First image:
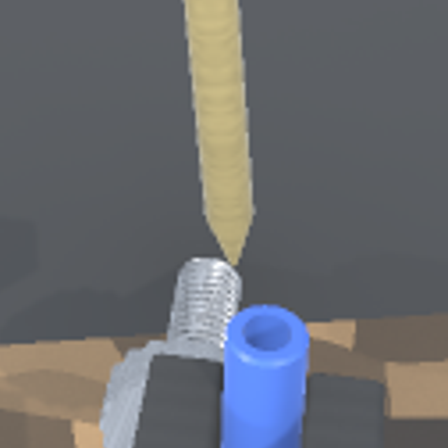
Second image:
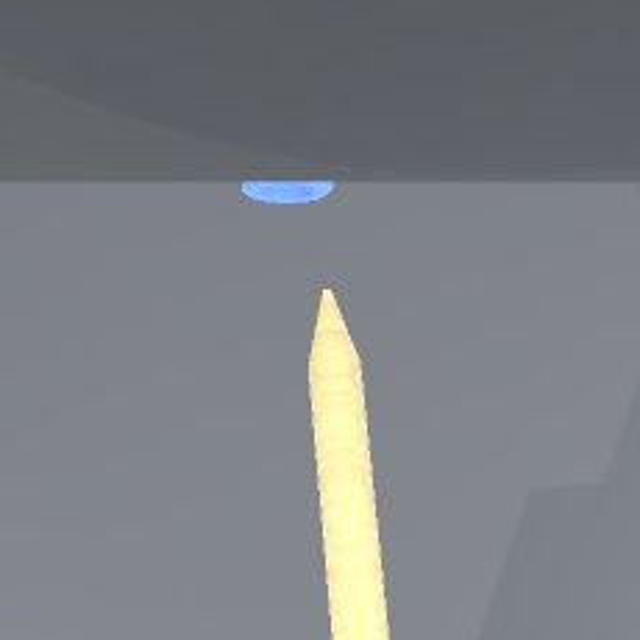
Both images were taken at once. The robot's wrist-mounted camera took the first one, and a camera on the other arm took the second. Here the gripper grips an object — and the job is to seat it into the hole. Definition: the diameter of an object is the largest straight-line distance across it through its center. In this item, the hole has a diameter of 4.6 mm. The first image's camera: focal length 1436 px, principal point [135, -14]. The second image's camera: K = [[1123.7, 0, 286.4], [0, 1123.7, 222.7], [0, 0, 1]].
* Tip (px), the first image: [233, 263]
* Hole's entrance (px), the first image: [267, 332]
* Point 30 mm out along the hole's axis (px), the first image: [282, 62]
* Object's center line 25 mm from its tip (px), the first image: [214, 39]
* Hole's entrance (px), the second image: [287, 192]
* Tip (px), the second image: [327, 289]
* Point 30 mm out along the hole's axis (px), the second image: [287, 564]
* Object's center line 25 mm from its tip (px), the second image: [358, 611]
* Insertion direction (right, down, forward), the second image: [0.00, -0.97, 0.24]
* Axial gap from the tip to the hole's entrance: 8.4 mm
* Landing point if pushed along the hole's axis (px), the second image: [326, 190]
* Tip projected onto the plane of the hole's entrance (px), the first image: [231, 332]

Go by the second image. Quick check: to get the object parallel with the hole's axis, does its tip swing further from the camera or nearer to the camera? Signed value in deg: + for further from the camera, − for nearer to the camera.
-4

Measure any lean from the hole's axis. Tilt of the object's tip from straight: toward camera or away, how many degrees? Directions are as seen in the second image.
Away, 4°

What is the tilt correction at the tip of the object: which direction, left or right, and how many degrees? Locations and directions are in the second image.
Right, 5°

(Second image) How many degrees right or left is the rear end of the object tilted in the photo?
5° right.

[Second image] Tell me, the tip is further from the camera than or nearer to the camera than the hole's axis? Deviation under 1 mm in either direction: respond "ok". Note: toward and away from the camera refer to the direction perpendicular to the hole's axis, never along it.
ok

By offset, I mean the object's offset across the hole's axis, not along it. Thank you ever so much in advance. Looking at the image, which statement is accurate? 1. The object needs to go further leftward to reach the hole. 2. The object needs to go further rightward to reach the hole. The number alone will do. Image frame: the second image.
1

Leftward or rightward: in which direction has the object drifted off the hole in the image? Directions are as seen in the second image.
Rightward
